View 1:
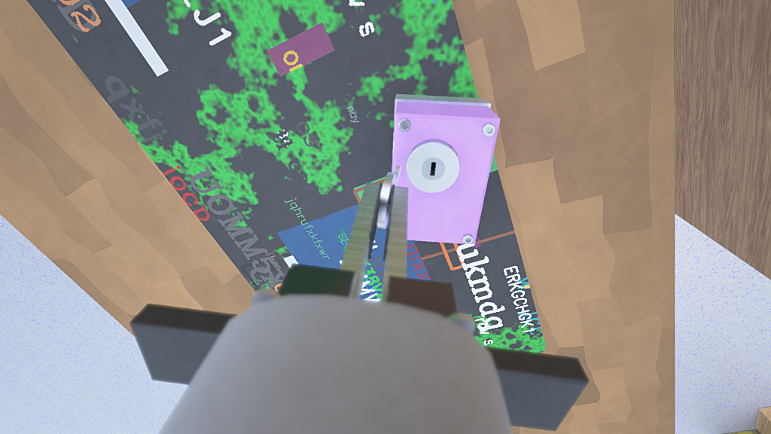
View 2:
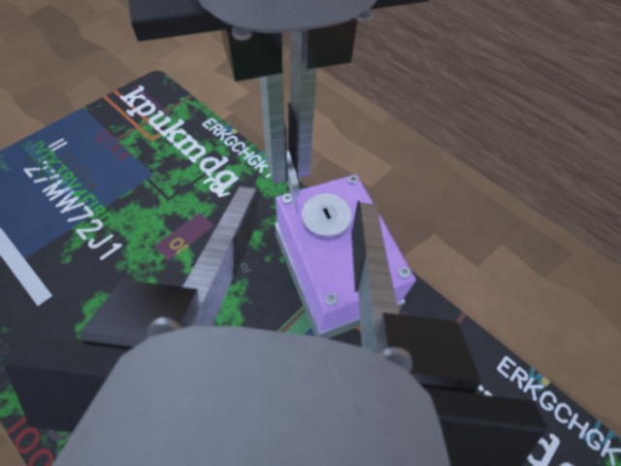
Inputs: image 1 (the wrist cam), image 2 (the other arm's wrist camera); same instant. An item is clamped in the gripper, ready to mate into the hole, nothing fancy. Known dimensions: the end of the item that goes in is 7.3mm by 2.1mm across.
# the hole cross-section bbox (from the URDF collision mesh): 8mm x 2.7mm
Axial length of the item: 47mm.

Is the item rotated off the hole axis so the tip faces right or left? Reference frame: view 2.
Right
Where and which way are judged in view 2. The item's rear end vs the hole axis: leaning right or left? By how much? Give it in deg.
Left, 4.7°
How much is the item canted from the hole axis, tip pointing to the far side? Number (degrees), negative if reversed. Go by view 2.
+4.5
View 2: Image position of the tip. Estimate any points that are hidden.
(295, 210)
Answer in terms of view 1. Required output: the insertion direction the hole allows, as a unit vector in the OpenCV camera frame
[0.06, -0.49, 0.87]
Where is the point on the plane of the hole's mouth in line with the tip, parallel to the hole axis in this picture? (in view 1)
(399, 162)
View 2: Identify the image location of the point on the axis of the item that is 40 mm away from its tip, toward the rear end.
(289, 168)
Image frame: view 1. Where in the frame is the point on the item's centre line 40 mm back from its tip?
(385, 204)
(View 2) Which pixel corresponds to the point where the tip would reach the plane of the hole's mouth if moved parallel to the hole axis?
(295, 218)
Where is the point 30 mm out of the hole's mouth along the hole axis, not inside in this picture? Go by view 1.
(436, 192)
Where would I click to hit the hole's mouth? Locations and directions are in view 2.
(327, 213)
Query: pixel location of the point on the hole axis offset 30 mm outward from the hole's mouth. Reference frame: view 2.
(331, 181)
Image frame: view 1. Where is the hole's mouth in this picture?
(433, 168)
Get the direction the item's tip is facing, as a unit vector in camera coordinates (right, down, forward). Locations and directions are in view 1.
[0.17, -0.51, 0.84]
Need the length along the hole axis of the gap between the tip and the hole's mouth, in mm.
8.4 mm
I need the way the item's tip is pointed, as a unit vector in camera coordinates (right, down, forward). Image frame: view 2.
[0.04, 0.44, 0.90]
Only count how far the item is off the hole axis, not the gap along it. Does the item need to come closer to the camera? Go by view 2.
No.
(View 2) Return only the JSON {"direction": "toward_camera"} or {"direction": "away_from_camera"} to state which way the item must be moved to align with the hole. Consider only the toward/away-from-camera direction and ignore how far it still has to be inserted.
{"direction": "away_from_camera"}
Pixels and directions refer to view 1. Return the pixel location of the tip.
(399, 167)
